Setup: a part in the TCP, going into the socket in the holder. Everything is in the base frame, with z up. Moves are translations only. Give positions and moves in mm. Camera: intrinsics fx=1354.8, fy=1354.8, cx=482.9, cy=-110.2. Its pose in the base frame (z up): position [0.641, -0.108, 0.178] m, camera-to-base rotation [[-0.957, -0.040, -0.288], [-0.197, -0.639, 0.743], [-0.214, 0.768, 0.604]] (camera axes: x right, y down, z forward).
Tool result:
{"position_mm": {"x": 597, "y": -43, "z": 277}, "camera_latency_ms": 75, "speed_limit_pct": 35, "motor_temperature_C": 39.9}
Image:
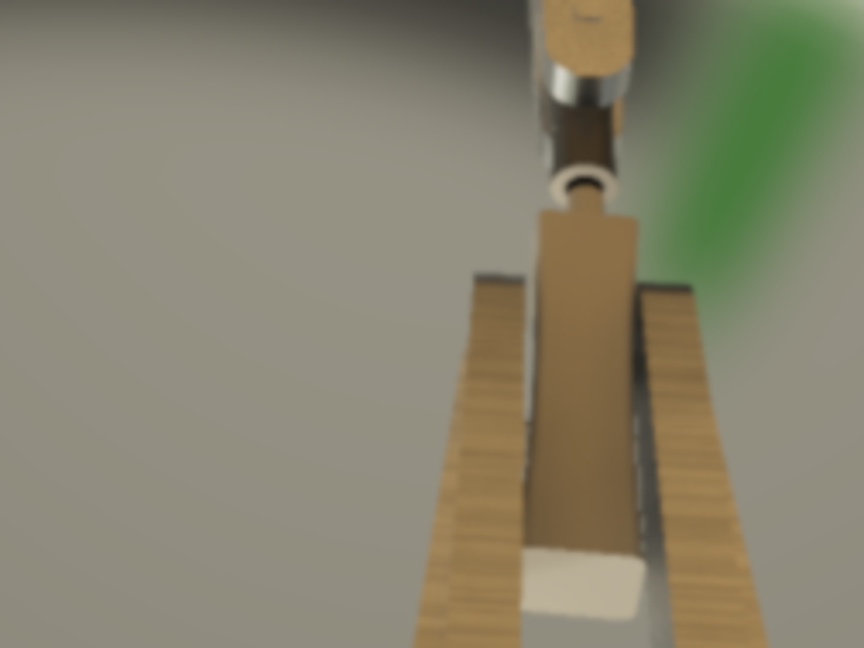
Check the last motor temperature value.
39.9 C
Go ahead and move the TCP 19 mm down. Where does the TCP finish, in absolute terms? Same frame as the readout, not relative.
{"x": 597, "y": -43, "z": 258}
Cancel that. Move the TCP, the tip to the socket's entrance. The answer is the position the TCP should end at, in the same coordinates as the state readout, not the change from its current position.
{"x": 596, "y": -40, "z": 279}
